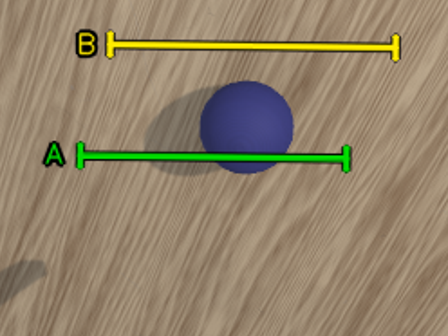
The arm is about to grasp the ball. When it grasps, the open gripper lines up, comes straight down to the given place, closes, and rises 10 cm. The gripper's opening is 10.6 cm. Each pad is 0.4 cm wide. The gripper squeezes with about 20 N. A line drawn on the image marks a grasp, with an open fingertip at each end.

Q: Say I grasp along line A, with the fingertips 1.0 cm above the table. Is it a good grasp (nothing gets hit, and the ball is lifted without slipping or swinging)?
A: No
